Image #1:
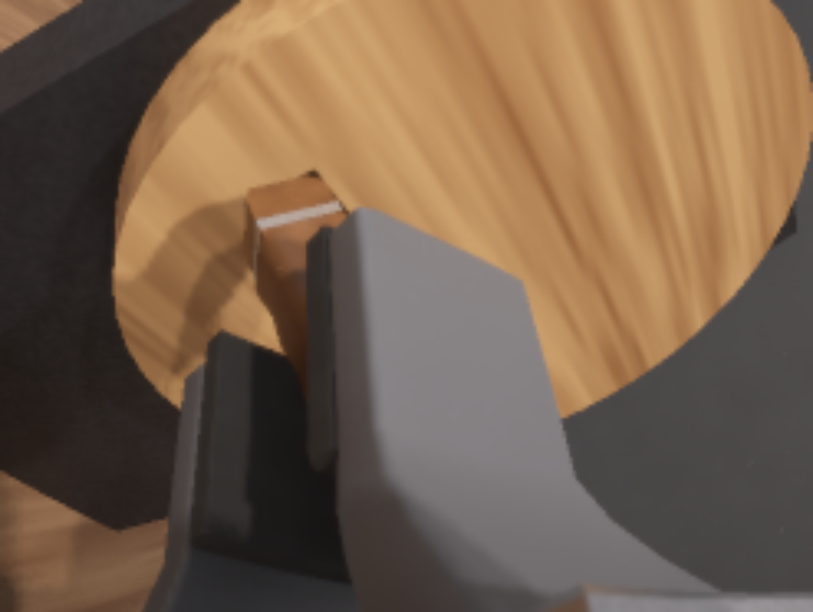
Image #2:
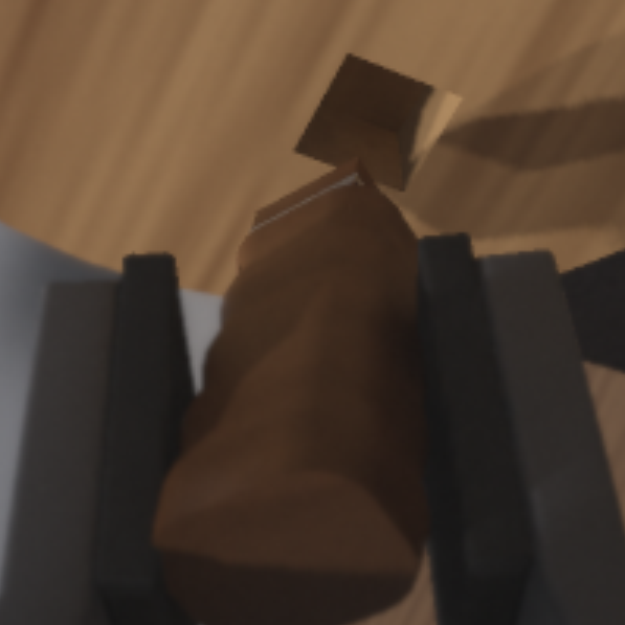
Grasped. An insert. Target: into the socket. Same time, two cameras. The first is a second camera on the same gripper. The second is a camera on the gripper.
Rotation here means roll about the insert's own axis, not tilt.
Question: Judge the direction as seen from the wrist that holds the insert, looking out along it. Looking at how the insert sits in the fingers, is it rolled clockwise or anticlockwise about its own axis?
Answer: Anticlockwise

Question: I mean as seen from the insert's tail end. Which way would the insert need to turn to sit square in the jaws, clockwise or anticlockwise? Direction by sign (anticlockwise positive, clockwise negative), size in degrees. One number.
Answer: -29
